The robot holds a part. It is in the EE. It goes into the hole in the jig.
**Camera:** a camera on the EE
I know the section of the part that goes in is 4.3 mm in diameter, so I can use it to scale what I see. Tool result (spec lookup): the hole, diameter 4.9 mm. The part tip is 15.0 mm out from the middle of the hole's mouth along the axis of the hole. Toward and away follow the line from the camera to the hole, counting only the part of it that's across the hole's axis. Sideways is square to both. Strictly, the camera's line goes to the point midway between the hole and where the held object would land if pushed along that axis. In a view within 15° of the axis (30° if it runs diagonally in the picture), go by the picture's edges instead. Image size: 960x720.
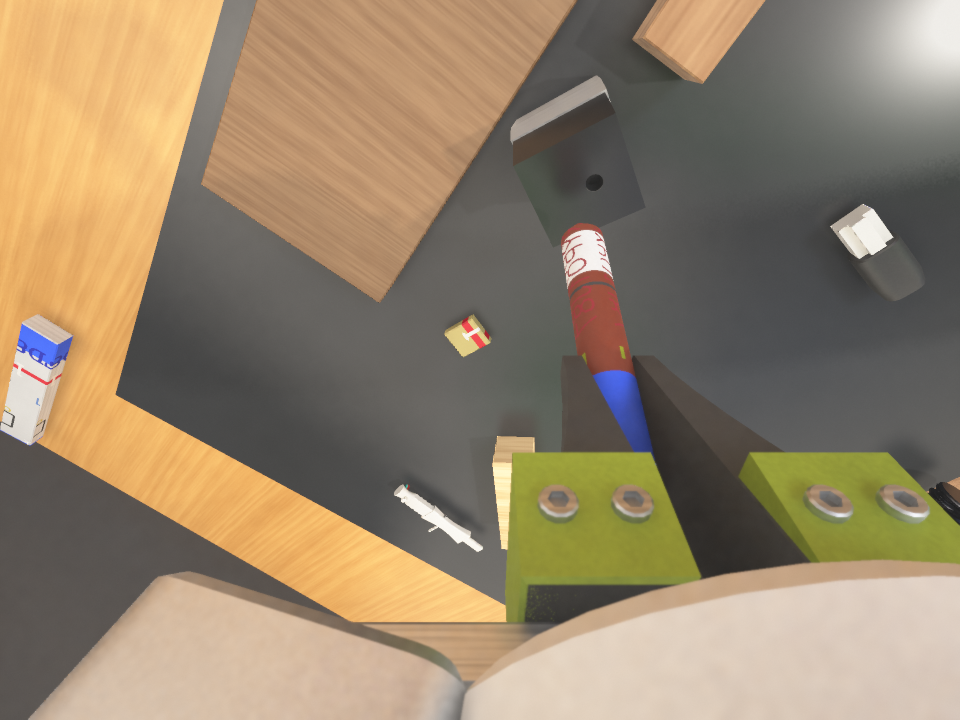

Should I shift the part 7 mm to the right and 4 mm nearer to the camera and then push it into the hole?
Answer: Not yet. Tilt the part's rear end 10° nearer to the camera, pivoting on its tip. Then make that move, and slide it straight in.
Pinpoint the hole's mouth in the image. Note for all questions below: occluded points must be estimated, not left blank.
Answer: [594, 183]
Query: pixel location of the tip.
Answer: [579, 229]
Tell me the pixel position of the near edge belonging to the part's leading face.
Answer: [577, 223]
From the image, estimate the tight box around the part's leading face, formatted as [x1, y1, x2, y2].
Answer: [571, 222, 587, 235]
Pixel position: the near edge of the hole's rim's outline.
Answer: [592, 175]
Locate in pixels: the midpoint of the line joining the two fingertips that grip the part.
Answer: [605, 362]
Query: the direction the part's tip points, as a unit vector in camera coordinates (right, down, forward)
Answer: [0.00, -0.81, 0.58]
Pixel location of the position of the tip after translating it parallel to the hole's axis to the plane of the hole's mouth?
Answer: [574, 204]
